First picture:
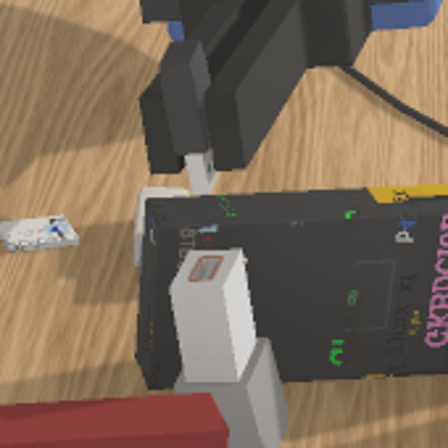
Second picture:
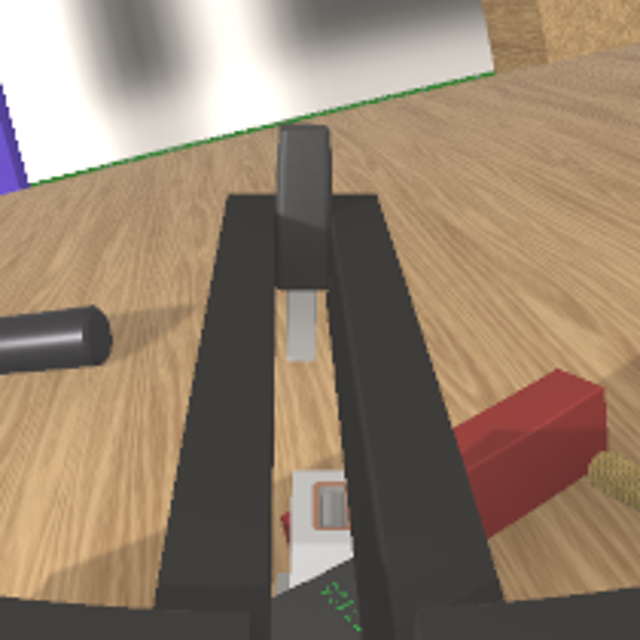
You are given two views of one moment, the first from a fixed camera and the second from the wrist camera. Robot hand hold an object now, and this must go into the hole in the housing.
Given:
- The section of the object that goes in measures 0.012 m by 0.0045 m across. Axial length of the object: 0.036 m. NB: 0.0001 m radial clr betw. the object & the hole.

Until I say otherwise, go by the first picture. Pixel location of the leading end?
[206, 183]
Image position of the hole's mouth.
[205, 268]
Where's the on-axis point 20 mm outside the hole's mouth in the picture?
[193, 197]
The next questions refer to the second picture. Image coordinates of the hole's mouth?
[332, 505]
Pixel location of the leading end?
[300, 348]
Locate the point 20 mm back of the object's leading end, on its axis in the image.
[302, 230]
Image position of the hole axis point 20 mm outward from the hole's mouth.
[336, 405]
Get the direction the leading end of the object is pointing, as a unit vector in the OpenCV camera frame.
[-0.01, 0.99, 0.14]
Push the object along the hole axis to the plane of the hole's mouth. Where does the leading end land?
[297, 483]
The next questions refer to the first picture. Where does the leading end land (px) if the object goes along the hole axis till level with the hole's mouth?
[222, 279]
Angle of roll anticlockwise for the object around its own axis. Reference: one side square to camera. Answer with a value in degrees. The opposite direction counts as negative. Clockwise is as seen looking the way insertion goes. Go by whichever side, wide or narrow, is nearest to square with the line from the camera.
-17
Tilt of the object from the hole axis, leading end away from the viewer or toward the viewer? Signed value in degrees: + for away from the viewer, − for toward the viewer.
5
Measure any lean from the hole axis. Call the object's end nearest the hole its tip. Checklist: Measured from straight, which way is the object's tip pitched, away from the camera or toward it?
The tip is pitched 5° away from the camera.
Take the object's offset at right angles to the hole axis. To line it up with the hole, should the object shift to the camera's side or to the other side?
the other side
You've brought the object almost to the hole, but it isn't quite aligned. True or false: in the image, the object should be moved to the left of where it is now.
True
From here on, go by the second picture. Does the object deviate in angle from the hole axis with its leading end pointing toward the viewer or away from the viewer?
Toward
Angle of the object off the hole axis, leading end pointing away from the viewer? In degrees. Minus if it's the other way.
-5
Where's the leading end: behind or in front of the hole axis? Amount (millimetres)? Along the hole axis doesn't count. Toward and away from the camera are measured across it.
6.5 mm behind
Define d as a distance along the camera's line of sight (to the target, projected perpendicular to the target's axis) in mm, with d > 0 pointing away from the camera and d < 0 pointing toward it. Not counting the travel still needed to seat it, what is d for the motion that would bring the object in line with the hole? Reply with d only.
-6.5
